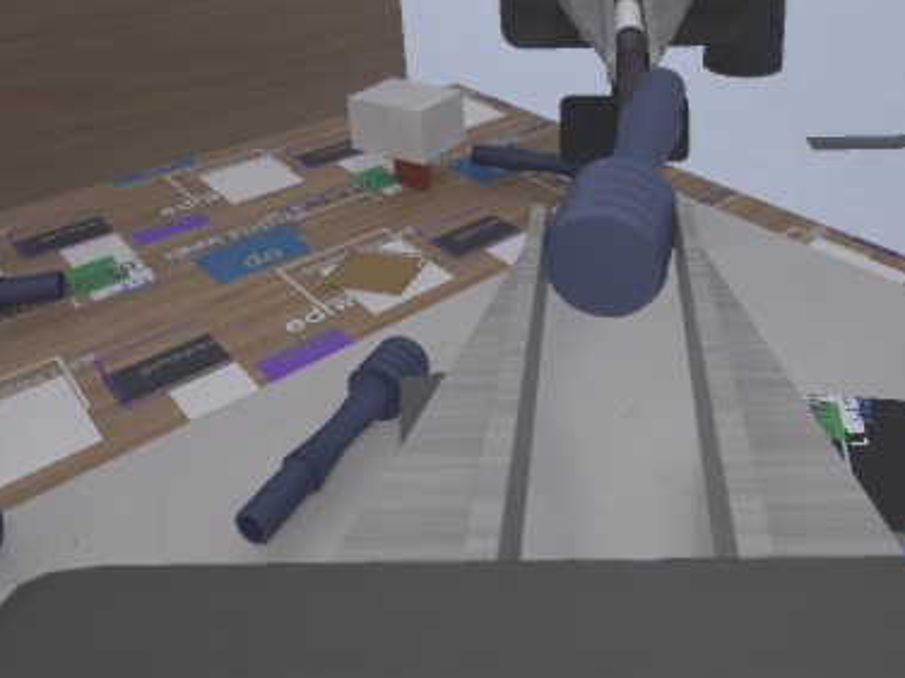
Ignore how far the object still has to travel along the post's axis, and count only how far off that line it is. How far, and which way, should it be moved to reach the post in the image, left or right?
7.8 mm left
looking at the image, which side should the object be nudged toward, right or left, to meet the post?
left
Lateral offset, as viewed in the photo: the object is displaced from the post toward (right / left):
Right
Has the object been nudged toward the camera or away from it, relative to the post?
Toward it
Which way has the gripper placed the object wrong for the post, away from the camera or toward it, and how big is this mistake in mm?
Toward the camera, 4.5 mm.
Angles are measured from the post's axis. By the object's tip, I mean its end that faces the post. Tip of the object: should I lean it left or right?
Left.
